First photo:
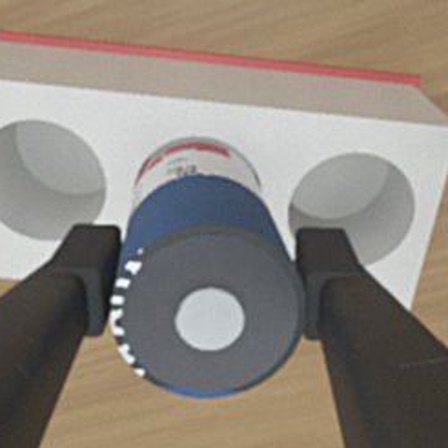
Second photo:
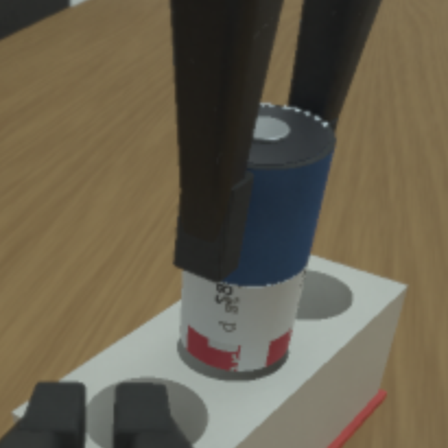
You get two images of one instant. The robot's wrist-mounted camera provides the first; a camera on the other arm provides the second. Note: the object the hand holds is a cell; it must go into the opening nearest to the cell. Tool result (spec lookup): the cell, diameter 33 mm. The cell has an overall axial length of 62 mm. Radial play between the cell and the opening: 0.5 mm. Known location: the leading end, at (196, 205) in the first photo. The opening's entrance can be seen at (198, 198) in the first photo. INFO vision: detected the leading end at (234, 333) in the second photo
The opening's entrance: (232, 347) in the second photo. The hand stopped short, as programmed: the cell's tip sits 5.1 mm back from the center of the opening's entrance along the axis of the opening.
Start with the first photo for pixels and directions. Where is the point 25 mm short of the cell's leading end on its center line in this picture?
(201, 240)
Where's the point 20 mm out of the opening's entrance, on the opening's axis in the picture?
(193, 231)
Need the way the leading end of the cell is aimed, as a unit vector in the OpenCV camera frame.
[-0.09, -0.38, 0.92]
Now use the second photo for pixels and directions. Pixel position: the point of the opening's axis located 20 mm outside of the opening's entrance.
(237, 290)
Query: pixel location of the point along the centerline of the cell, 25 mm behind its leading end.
(244, 264)
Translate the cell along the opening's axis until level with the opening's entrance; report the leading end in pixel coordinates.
(233, 347)
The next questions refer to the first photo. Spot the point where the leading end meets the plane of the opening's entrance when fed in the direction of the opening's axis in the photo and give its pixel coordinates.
(197, 197)
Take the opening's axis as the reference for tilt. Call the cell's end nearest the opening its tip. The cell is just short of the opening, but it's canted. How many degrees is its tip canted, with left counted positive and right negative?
+4°
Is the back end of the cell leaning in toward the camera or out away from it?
toward
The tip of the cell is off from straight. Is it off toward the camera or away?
away
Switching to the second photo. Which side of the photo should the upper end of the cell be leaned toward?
The left.
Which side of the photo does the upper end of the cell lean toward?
The right.
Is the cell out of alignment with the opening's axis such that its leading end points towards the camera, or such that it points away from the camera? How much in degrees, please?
7° away
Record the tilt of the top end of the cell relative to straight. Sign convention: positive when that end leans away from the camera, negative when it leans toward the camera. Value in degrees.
-7°
